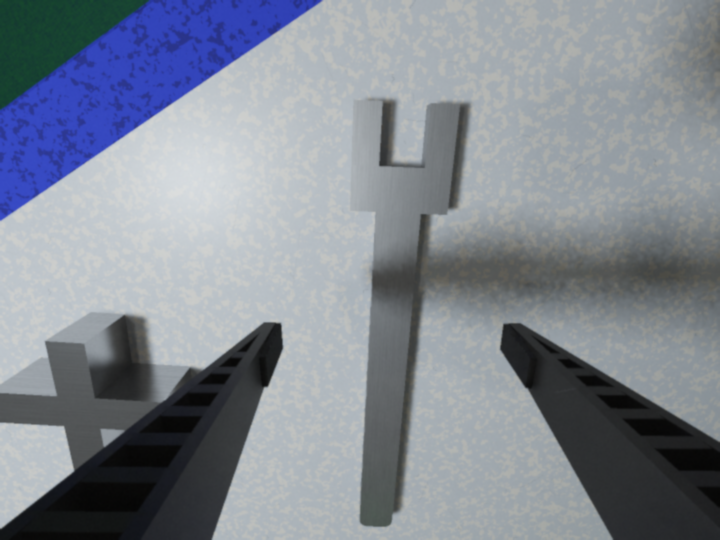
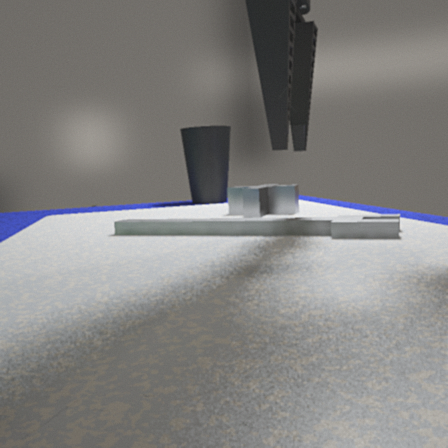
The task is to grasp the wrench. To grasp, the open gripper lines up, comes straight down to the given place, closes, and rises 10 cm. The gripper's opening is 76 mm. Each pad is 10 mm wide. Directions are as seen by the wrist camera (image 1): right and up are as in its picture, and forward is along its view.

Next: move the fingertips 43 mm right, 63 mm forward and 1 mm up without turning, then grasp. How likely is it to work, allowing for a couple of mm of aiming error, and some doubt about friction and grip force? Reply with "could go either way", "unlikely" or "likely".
unlikely
